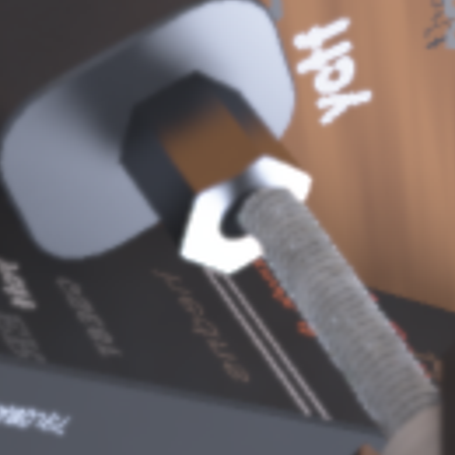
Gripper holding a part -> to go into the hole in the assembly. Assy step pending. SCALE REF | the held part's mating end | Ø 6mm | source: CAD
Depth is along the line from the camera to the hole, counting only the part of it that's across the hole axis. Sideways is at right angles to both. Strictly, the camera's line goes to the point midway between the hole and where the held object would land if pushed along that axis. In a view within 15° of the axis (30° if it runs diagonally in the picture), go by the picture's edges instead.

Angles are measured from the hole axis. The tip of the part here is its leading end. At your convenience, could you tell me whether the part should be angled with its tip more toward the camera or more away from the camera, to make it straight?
Away
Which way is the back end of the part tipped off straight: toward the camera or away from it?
The back end is tipped away from the camera.
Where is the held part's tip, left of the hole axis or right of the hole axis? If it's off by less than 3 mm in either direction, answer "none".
none
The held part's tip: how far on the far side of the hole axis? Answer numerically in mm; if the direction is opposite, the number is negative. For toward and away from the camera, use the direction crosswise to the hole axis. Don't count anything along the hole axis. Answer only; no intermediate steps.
-0.3
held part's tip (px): (266, 204)
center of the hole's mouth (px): (247, 216)
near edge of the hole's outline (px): (234, 199)
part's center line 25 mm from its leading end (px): (406, 407)
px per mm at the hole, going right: 10.8
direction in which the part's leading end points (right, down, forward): [-0.51, -0.63, 0.58]
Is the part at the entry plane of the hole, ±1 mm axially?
yes
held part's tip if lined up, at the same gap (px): (250, 220)
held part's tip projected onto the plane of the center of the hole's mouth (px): (263, 200)
